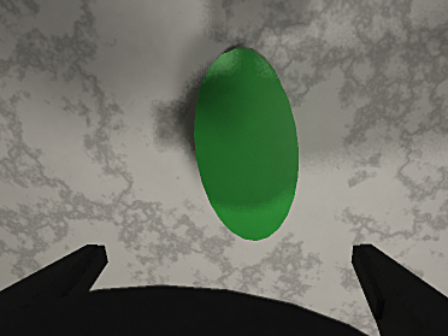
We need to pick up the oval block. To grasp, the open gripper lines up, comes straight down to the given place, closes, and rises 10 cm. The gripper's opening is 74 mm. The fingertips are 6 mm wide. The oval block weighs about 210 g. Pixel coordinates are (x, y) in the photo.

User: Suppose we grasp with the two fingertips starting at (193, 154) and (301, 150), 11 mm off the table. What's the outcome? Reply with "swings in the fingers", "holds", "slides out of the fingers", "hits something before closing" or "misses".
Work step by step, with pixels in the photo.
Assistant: Way in: clear.
The fingers overlap it by 31 mm from their tips.
Width at the pads: 59 mm
Once gripped, the pads press on it head-on.
Weight: about 210 g
Center of mass: (248, 144), 9 mm horizontally from the middle of where it's gripped
The pads can hold that.
Answer: holds
